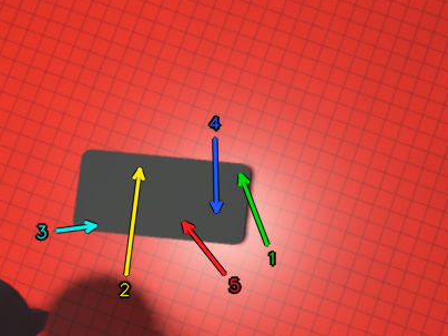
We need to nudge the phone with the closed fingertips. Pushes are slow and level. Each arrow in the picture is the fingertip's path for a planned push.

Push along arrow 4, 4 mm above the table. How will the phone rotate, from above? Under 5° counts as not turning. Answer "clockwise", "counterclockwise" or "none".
clockwise
